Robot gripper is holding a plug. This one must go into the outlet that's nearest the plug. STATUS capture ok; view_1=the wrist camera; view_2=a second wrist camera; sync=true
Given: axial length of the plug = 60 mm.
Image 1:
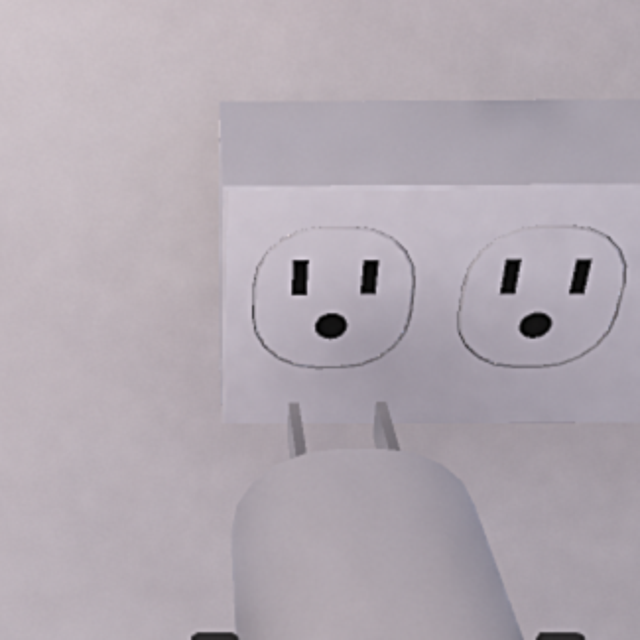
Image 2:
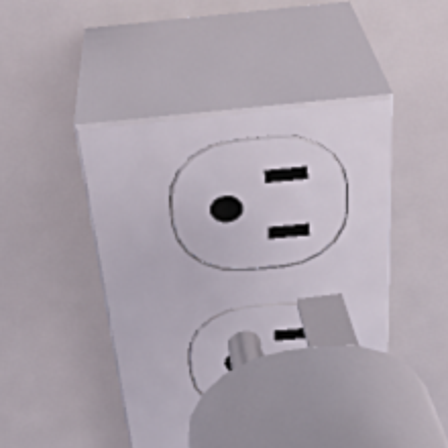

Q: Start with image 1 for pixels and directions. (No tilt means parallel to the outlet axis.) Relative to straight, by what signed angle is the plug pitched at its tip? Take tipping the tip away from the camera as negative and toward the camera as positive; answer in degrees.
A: -2°

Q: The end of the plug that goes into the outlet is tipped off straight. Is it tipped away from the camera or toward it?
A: away

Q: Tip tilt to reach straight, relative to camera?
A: 2° toward the camera.

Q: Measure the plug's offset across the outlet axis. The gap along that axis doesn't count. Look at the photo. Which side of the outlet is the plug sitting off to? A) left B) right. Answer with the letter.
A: A
